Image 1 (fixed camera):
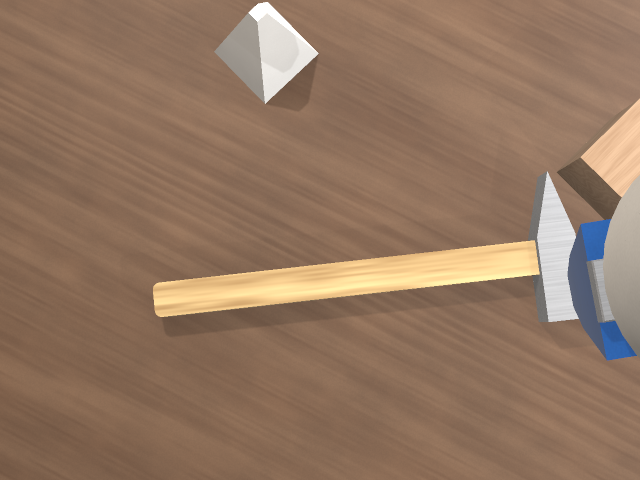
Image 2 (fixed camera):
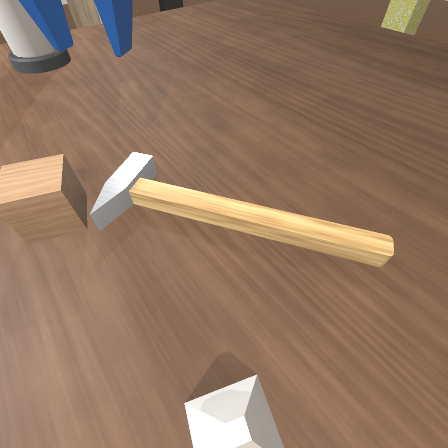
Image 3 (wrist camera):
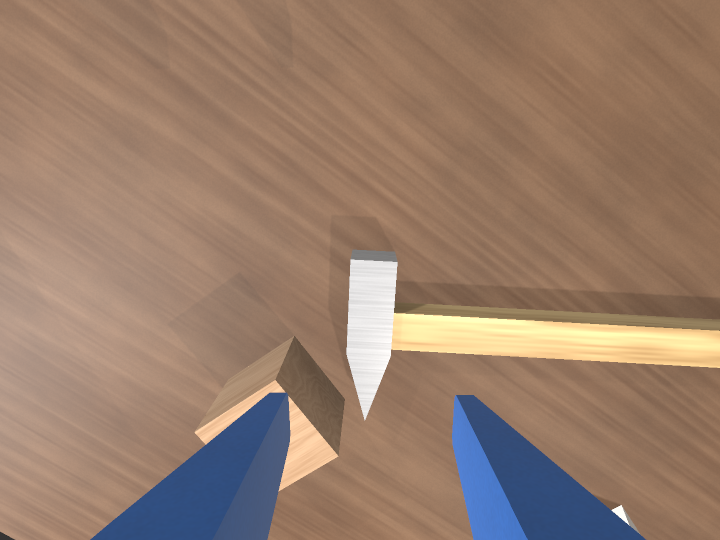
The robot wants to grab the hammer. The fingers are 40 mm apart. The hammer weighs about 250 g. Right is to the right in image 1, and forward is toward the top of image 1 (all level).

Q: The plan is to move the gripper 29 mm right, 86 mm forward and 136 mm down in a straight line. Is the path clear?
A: No.
